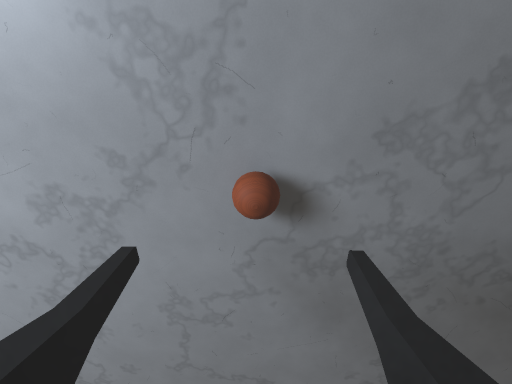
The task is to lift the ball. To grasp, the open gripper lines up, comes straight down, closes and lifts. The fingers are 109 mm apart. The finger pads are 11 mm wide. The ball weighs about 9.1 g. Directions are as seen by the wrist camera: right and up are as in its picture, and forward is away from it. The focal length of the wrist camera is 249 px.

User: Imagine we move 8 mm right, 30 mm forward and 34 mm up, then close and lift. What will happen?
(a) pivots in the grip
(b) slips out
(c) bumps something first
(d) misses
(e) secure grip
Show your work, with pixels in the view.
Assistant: Open fingertips: (171, 189) and (342, 191)
Their height above the table: 15 mm
Way in: clear.
The fingers overlap it by 16 mm from their tips.
Width at the pads: 30 mm
Once gripped, the pads press on it head-on.
Weight: about 9.1 g
Center of mass: (256, 195), 3 mm horizontally from the middle of where it's gripped
The pads can hold that.
Answer: e

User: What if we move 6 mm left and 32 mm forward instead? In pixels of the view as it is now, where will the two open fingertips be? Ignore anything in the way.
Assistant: (151, 240) and (319, 243)

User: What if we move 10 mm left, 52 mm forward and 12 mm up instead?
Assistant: (157, 219) and (306, 221)

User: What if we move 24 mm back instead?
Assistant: (110, 267) and (369, 272)

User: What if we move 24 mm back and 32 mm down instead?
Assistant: (110, 341) and (369, 348)
